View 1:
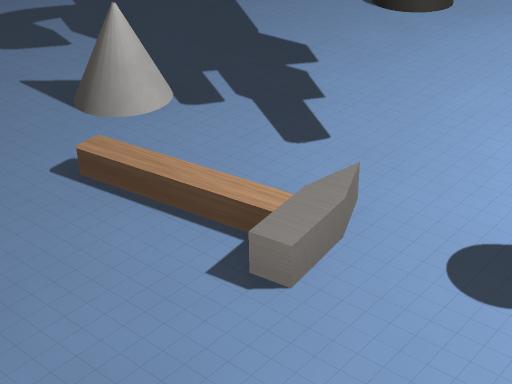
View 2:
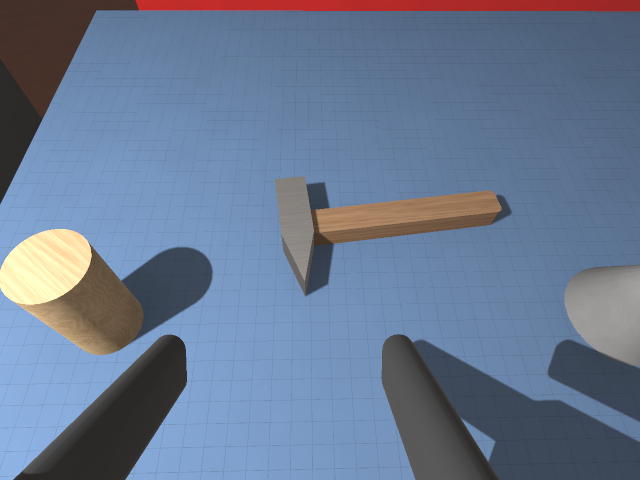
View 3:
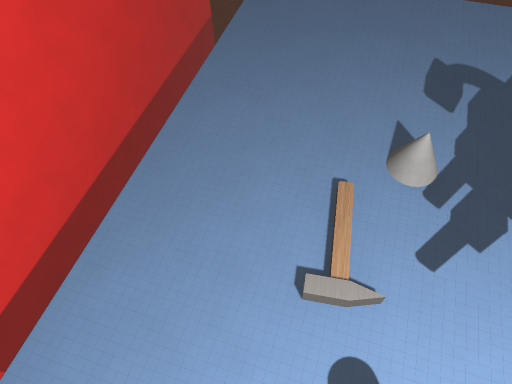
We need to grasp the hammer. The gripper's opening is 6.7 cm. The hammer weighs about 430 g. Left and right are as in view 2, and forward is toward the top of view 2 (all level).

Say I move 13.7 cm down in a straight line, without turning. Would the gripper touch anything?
No.
